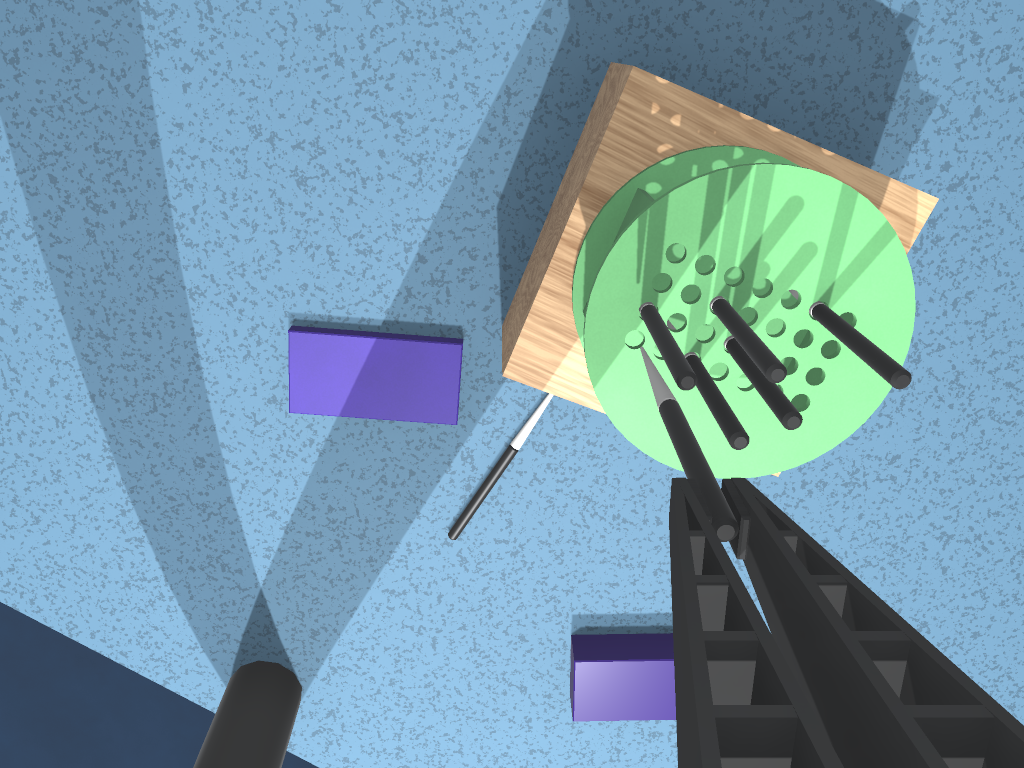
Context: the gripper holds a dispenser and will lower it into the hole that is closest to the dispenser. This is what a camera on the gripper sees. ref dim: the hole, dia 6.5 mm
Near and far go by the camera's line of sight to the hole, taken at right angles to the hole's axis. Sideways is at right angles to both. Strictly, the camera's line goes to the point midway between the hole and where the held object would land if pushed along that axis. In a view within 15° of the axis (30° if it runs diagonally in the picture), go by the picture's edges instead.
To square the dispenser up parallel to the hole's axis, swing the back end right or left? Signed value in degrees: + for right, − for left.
0
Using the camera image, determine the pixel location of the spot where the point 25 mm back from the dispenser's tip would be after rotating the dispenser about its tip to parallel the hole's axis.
x=656, y=378
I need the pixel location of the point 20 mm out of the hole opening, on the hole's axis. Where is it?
x=645, y=361
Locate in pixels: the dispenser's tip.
x=641, y=348
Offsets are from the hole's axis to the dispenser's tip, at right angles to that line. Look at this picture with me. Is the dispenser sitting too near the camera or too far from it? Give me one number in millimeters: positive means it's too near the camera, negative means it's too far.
+3 mm
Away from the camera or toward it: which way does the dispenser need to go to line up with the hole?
away
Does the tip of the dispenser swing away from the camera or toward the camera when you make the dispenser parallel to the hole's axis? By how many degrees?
toward, 1°
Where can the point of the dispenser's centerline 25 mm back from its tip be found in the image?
x=655, y=377
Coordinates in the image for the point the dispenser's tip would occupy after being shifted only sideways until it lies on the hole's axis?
x=642, y=356
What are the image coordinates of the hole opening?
x=635, y=339
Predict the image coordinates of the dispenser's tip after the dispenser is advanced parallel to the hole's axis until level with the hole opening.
x=633, y=331
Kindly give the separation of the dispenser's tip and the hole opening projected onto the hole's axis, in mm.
16 mm
